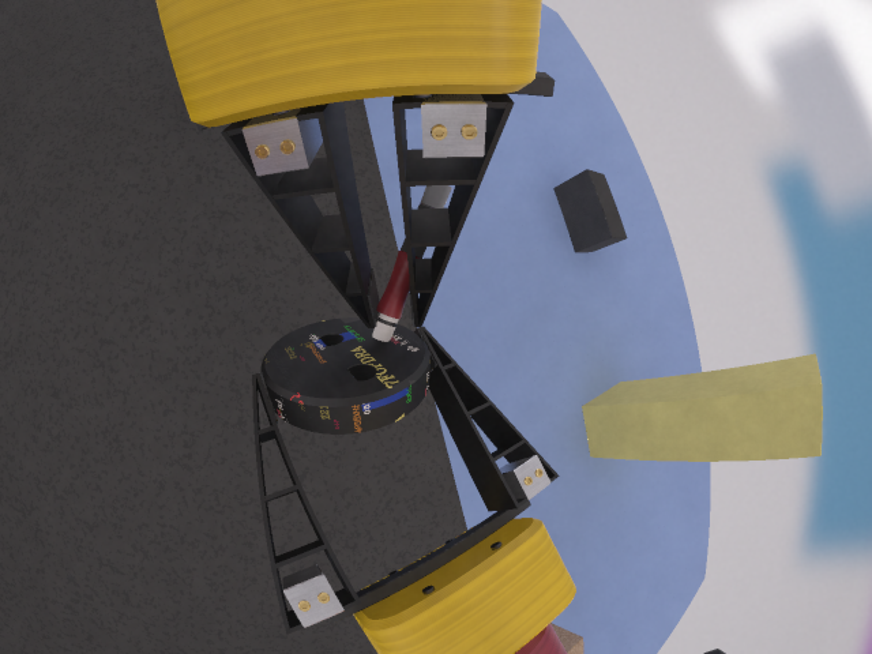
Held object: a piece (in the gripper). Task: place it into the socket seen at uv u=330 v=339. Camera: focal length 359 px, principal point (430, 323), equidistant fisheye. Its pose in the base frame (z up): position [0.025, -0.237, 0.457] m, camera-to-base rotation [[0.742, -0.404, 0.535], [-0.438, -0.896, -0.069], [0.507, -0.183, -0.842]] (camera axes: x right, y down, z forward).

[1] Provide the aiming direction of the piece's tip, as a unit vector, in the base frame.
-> [-0.59, -0.67, -0.45]
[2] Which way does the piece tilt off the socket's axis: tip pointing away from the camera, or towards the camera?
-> towards
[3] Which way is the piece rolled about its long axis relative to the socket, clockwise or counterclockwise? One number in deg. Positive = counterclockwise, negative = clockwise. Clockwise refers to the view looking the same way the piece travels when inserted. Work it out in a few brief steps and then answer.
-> Across its tip, its midline runs from (371, 334) to (386, 340)
Matched to the socket, that would run from (372, 336) to (385, 339)
So it's rolled about 37° clockwise
=> -37
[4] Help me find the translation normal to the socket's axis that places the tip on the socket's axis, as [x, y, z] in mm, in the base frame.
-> [-16.8, 11.6, -13.4]
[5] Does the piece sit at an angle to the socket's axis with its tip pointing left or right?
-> left
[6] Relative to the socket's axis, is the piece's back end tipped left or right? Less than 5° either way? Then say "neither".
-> right
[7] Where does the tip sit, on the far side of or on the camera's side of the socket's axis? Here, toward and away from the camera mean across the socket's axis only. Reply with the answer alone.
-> camera's side
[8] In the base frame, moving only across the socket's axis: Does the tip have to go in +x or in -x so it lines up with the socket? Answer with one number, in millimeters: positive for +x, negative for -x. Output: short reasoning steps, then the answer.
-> Move right ≈ -23.3 mm, along [0.87, -0.37, 0.33]
Move away from the camera ≈ 7.4 mm, along [0.47, 0.41, -0.78]
x: -23.3 × 0.87 + 7.4 × 0.47 = -16.8 mm
=> -16.8
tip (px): (378, 337)
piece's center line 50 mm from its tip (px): (418, 238)
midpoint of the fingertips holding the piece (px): (395, 313)
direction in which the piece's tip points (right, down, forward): [-0.38, 0.92, 0.10]
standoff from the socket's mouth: 2.4 mm
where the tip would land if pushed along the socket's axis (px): (379, 342)
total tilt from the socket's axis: 28°
